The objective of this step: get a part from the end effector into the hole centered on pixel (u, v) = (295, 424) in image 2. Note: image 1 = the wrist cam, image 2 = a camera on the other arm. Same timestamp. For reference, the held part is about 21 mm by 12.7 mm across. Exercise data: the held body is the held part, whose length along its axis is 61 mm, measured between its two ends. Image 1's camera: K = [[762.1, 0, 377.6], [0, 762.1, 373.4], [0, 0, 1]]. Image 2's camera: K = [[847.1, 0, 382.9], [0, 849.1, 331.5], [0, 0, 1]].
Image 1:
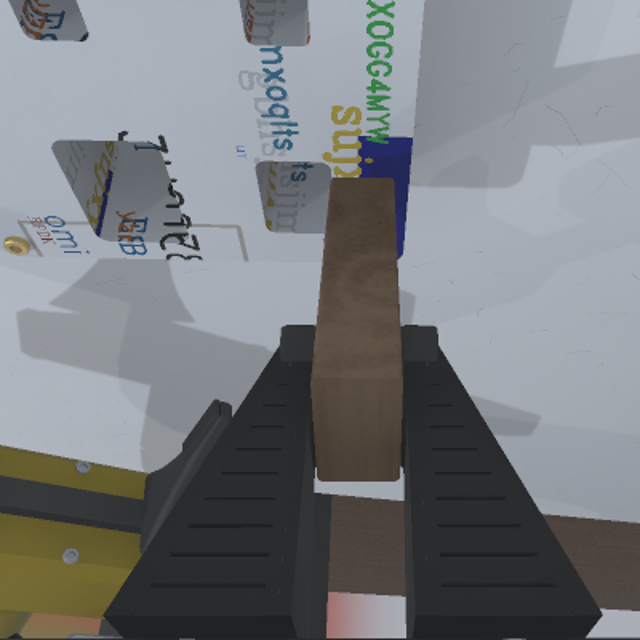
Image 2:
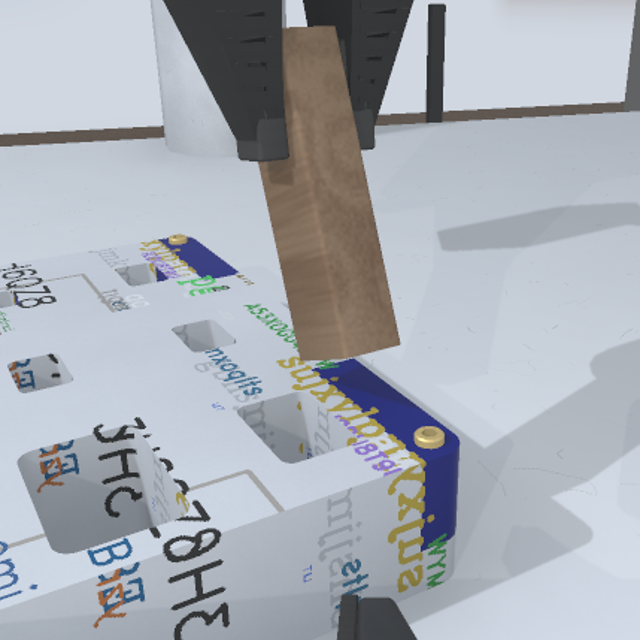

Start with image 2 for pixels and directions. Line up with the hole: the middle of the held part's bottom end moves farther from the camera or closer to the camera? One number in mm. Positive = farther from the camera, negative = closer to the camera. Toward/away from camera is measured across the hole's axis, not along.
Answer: -10.6
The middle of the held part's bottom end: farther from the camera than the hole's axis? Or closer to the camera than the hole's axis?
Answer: Farther
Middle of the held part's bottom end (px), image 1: (362, 224)
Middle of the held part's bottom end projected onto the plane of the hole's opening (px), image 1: (363, 187)
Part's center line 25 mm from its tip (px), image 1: (361, 293)
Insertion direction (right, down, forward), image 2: [0.00, 0.91, 0.41]
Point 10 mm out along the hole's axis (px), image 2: (293, 378)
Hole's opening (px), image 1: (296, 199)
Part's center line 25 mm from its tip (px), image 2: (322, 228)
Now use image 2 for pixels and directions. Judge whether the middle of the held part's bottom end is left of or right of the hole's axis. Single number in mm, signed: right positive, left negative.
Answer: 10.8
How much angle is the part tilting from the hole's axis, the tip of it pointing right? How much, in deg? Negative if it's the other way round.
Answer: 10
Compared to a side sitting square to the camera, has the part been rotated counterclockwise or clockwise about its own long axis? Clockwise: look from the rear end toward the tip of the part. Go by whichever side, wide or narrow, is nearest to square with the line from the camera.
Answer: Counterclockwise
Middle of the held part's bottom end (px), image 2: (348, 353)
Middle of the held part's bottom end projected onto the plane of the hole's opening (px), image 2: (349, 396)
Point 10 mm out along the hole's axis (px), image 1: (294, 237)
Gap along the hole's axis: 9.7 mm
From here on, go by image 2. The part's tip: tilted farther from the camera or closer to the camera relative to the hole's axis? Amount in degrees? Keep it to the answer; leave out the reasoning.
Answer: 21° closer
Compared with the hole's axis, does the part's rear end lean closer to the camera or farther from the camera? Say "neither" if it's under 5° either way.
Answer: Farther
